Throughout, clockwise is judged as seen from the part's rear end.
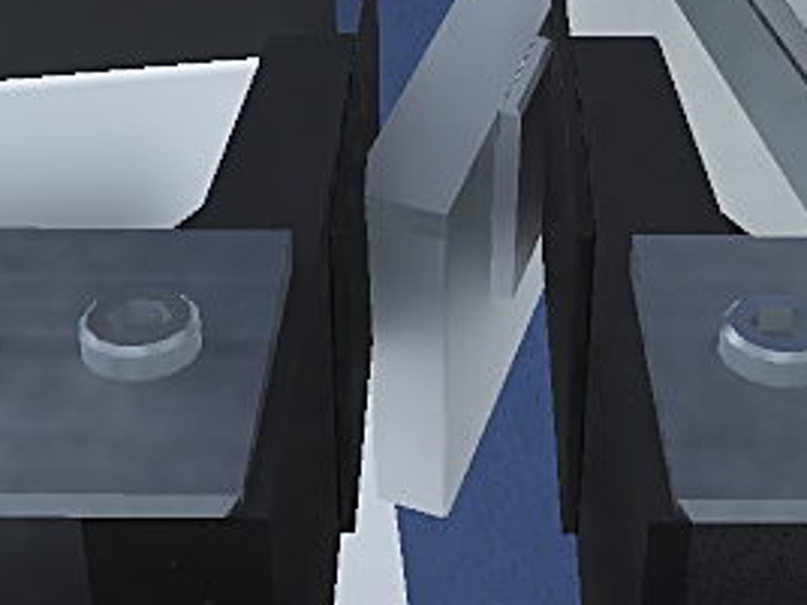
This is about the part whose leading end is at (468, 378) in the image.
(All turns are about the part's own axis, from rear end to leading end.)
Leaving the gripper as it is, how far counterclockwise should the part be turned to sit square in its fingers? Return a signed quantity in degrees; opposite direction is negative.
19
